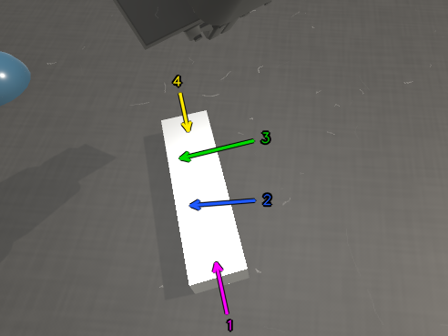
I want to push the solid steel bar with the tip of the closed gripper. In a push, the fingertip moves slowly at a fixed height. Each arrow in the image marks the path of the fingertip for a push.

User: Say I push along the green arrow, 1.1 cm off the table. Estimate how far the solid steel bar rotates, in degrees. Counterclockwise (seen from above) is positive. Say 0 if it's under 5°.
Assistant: 30
